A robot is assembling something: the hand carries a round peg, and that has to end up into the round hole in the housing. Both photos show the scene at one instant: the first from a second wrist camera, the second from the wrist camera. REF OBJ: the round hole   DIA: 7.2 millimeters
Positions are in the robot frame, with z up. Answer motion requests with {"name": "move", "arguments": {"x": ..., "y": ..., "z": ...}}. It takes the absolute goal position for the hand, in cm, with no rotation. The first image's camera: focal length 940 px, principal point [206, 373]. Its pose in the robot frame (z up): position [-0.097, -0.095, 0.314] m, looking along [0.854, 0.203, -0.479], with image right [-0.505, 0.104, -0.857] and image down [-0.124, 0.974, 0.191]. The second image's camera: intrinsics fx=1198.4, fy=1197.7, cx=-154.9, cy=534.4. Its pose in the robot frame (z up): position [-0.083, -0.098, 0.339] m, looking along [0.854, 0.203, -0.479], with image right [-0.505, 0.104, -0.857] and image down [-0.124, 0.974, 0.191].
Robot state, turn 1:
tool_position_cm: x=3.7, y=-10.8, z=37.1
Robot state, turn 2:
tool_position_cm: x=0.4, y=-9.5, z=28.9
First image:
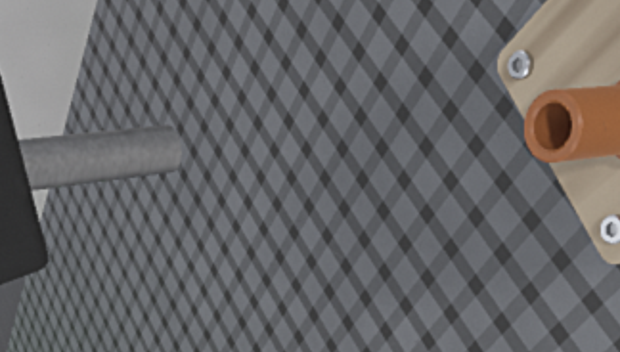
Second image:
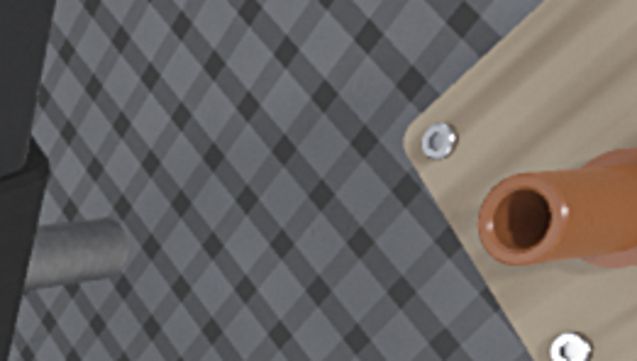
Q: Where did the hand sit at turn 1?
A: x=3.7, y=-10.8, z=37.1

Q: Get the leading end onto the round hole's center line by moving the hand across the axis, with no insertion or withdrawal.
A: {"name": "move", "arguments": {"x": 0.6, "y": -9.3, "z": 28.9}}

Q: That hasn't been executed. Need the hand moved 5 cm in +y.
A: {"name": "move", "arguments": {"x": 0.4, "y": -4.5, "z": 28.9}}
